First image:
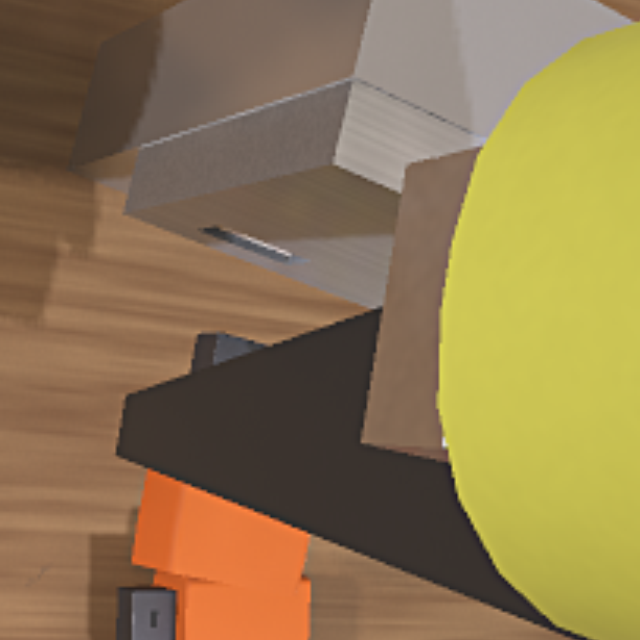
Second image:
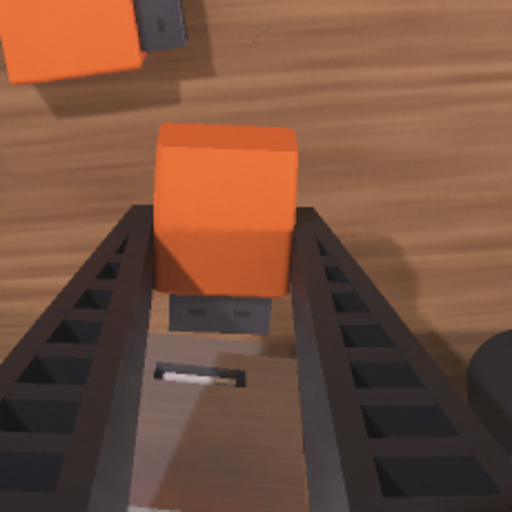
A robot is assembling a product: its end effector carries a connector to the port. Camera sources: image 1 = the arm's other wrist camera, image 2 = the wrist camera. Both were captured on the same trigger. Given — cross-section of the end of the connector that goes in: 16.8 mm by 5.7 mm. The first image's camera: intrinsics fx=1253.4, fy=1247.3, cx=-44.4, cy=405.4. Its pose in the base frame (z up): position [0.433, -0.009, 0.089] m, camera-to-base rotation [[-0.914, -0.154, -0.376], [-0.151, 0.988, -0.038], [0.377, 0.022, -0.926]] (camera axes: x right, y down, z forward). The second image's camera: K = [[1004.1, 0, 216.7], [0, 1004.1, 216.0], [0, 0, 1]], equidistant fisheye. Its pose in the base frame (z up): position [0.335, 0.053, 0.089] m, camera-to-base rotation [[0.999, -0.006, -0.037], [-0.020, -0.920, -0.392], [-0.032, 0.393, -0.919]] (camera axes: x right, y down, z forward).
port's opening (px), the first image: (254, 246)
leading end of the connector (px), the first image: (257, 345)
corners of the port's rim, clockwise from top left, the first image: (196, 230), (219, 225), (312, 261), (287, 265)
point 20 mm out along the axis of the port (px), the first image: (223, 372)
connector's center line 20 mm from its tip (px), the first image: (231, 483)
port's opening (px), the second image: (200, 374)
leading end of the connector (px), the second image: (218, 325)
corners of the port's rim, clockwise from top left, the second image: (155, 361), (246, 370), (246, 387), (152, 378)
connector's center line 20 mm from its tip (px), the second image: (223, 217)
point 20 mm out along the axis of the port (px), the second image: (210, 279)
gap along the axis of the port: 0.017 m
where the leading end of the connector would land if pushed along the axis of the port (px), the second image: (209, 406)
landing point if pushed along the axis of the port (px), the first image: (285, 234)
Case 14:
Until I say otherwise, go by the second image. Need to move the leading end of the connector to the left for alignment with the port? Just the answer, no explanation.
yes
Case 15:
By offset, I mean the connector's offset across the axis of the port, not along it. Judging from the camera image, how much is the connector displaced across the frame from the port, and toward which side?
2 mm toward the right
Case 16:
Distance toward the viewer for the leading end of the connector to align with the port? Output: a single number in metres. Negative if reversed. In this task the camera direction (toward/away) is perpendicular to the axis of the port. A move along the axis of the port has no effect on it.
-0.010
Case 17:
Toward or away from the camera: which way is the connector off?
Toward the camera
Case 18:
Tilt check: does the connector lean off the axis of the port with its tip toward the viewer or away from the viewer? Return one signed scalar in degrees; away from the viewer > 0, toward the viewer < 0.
1
